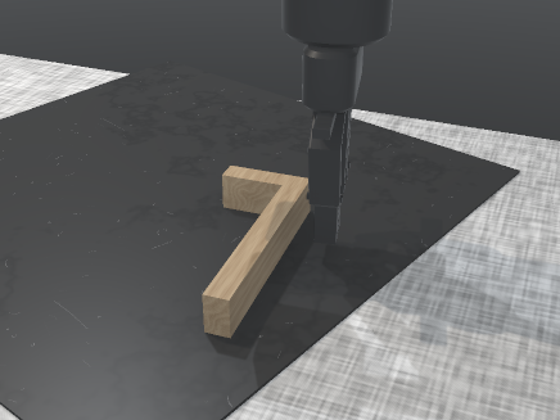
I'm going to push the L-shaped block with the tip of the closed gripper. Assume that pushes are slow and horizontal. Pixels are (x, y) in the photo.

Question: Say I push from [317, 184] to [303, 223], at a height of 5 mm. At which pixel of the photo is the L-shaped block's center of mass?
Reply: [261, 233]

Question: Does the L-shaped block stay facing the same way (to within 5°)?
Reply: No
